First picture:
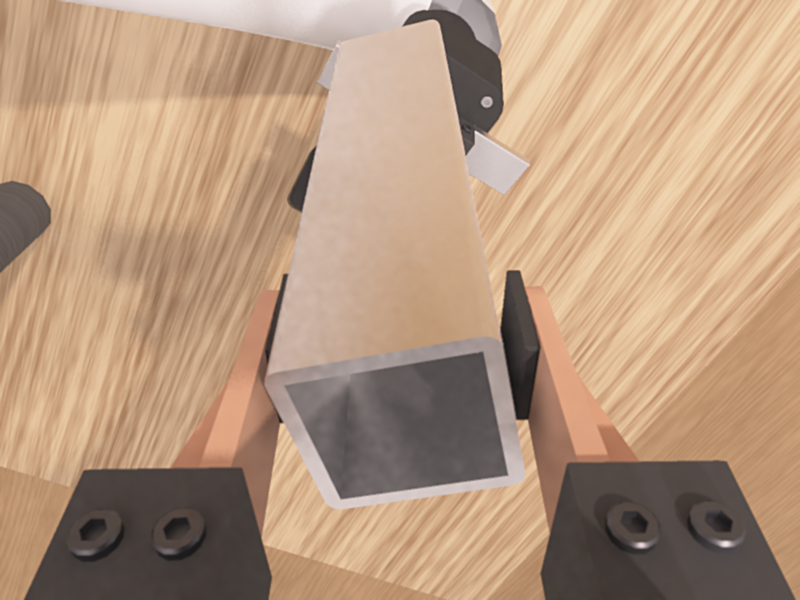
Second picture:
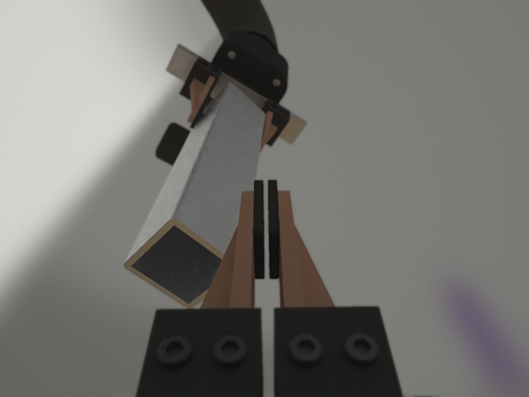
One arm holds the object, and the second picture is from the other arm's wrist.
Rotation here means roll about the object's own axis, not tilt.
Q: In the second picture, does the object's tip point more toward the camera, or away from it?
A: toward
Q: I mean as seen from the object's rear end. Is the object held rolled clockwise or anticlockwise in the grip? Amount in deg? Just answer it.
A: anticlockwise, 12 degrees
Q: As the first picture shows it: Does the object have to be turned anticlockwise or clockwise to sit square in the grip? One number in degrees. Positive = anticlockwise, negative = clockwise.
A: -12
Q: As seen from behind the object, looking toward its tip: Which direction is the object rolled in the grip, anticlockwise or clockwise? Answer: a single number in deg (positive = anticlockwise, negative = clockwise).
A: +12
